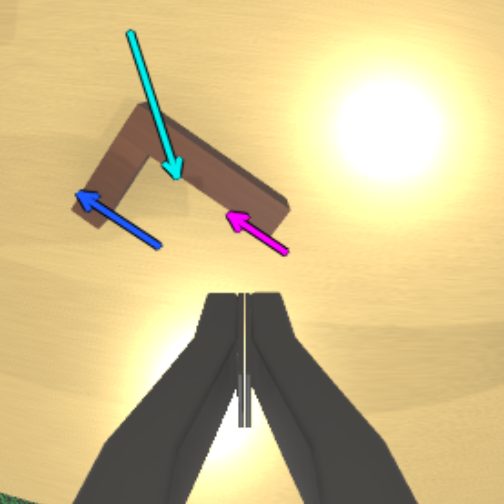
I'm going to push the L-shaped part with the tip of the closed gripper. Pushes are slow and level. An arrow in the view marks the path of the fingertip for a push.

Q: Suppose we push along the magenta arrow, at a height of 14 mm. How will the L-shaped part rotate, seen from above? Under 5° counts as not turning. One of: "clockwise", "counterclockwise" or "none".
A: none
